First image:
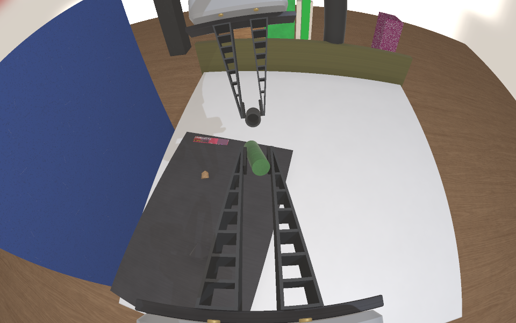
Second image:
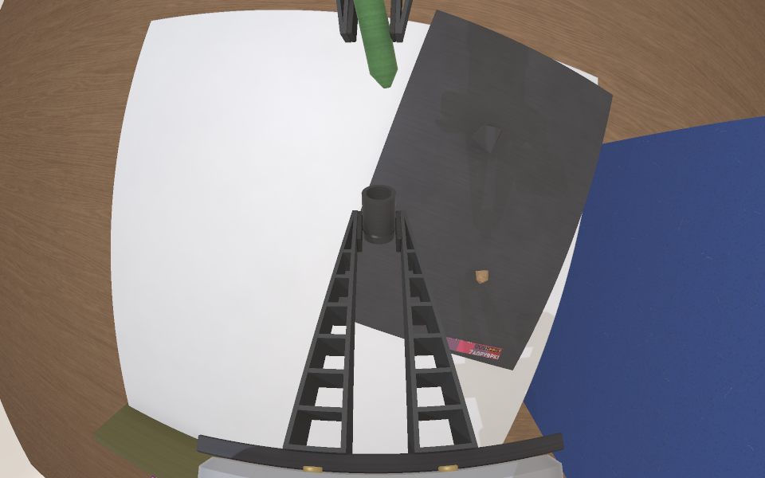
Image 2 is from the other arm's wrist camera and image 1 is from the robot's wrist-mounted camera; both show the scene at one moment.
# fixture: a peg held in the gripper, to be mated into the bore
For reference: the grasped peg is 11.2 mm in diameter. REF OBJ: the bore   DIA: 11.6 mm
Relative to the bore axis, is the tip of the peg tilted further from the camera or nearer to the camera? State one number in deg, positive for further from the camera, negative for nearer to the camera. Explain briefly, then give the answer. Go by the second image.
If it were straight, the peg would be seen about 79° from end-on
It's seen about 80° from end-on
Its back end leans 80 - 79 = 1° further from the camera, so its tip points nearer to the camera
Answer: -1
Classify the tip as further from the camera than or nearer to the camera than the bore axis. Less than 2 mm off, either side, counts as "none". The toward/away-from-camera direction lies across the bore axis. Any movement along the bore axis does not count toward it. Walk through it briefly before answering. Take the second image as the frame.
The second image: tip at (387, 87), bore at (378, 192)
The first image: tip at (249, 144), bore at (252, 119)
Let g be the gap along the axis, d the offset away from the second image's camera, and s the offset to the right in the second image
s ≈ 3.2 mm
In the second image it looks 42.5 mm out along the axis: 0.87 g + 0.5 d - 0.01 s = 42.5
In the first image it looks 19.1 mm out along the axis: 0.24 g + 0.96 d + 0.16 s = 19.1
Solving: g = 44.1 mm, d = 8.3 mm
Answer: further
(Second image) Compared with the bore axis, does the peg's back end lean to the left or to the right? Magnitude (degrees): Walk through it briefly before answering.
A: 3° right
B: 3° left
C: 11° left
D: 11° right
Tip at (387, 87)
30 mm back along its center line: (372, 15)
If it were straight, that would be at (387, 13)
The difference has a component of 15.5 px to the left
At about 2.69 px/mm, that's 15.5 / 2.69 = 5.8 mm
Its back end leans asin(5.8 / 30) = 11° that way, so its tip points to the right
Answer: C
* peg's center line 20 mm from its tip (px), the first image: (254, 154)
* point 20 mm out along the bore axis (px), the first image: (252, 125)
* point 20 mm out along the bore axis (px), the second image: (378, 150)
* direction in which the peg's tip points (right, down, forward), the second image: [0.19, 0.79, 0.59]
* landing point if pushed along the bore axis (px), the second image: (386, 184)
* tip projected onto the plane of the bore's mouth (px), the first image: (250, 128)
